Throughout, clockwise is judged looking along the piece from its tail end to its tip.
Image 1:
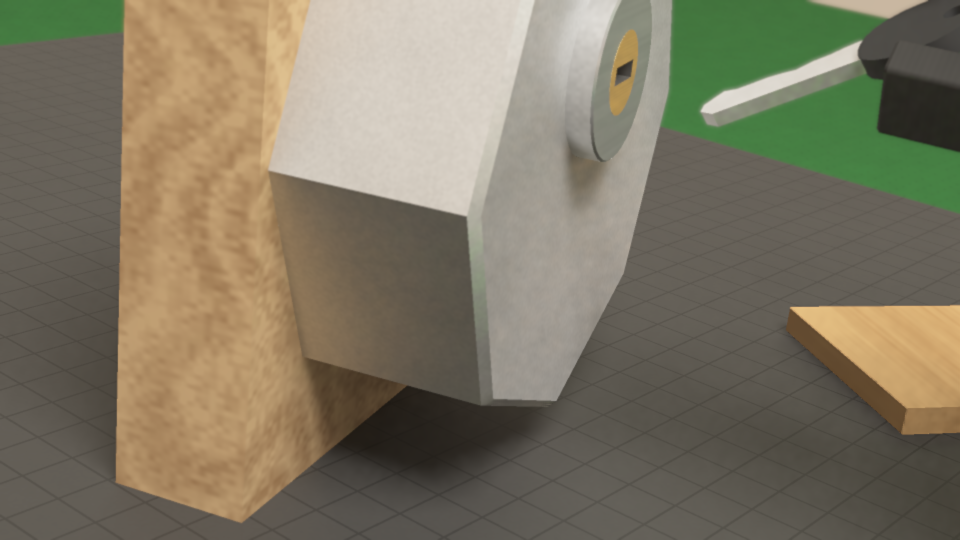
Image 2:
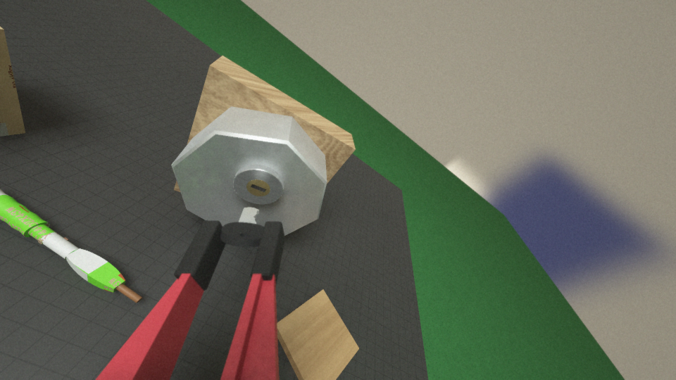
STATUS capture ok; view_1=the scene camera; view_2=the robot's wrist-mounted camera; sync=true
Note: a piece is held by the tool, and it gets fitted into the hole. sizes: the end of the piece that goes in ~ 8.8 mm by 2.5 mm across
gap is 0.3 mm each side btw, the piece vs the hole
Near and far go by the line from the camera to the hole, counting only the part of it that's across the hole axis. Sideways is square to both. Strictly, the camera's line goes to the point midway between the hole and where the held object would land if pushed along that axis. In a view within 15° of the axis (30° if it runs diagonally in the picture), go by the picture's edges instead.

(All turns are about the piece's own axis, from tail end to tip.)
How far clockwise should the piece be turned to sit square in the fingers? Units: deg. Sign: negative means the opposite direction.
-12
